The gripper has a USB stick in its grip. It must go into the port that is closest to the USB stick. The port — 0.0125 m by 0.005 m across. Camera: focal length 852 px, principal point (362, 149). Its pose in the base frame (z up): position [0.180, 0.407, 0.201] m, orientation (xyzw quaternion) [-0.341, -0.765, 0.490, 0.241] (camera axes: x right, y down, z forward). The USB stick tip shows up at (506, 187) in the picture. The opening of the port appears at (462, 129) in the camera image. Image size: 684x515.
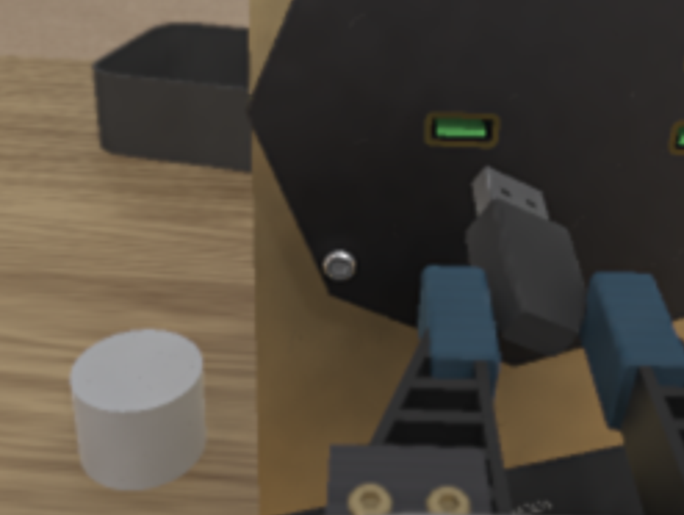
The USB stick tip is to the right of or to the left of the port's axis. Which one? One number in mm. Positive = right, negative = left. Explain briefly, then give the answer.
Tip at (506, 187), port at (462, 129)
Gap along the axis ≈ 21.3 mm
Pushed straight in, it lands at (491, 140)
Its miss has a component of 25.2 px right
Scale that way ≈ 5.01 px/mm
Offset = 25.2 / 5.01 = 5.0 mm
Answer: 5.0

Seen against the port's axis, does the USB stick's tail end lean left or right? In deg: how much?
Left, 3°

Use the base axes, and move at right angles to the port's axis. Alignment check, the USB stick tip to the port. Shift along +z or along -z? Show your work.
Move right ≈ -5.0 mm, along [-0.61, 0.72, 0.34]
Move to the far side ≈ -4.0 mm, along [-0.22, 0.26, -0.94]
z: -5.0 × 0.34 + -4.0 × -0.94 = 2.1 mm
Answer: +z

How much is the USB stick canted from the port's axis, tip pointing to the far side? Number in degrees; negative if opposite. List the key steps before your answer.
If it were straight, the USB stick would be seen about 28° from end-on
It's seen about 38° from end-on
Its tail end leans 38 - 28 = 10° to the far side, so its tip points to the near side
Answer: -10

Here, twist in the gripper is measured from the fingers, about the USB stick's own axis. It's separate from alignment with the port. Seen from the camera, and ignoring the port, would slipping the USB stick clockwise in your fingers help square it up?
No

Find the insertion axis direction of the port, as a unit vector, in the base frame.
[-0.77, -0.64, 0.00]

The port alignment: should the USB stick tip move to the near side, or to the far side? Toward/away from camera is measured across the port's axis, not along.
Near side

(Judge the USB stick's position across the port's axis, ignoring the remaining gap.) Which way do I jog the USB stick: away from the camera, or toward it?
toward

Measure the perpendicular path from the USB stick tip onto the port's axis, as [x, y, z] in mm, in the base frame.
[3.9, -4.7, 2.1]

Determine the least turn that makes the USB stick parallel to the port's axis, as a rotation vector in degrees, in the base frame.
[7, -8, -1]

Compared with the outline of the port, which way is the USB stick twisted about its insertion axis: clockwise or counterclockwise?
It's twisted clockwise.

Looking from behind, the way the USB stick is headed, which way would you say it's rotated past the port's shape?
Clockwise.

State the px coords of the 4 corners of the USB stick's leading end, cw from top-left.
(485, 165), (541, 191), (527, 208), (471, 183)

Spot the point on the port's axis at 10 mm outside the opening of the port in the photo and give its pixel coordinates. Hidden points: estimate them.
(467, 149)

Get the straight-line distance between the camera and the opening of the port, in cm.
17.2 cm

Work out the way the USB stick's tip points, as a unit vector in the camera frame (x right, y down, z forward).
[0.00, -0.57, 0.82]

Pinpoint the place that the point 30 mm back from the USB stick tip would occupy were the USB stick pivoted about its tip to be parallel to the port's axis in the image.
(536, 278)
